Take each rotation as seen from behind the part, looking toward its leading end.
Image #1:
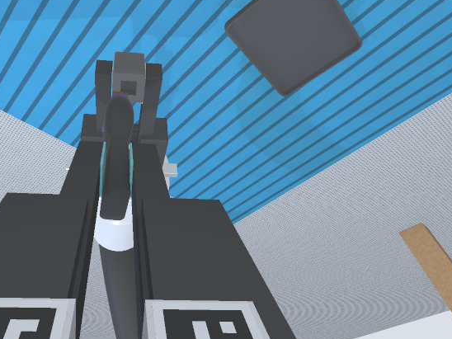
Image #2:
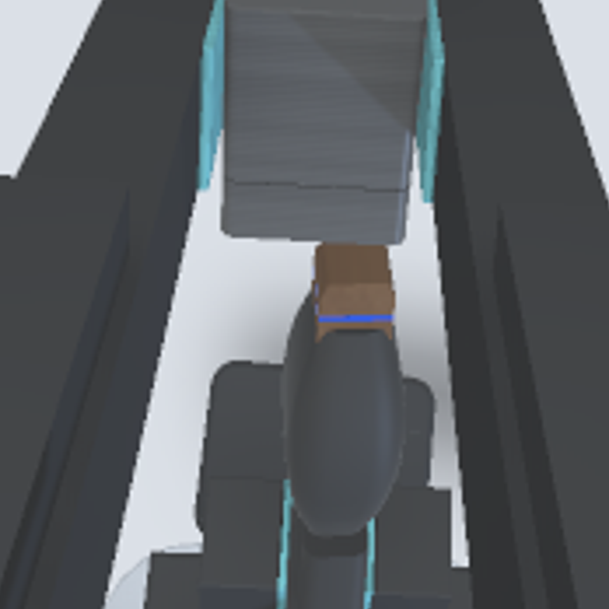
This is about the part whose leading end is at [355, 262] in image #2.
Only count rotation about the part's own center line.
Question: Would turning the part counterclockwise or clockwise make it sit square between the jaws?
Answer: Counterclockwise

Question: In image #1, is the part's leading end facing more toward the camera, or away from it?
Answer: Away
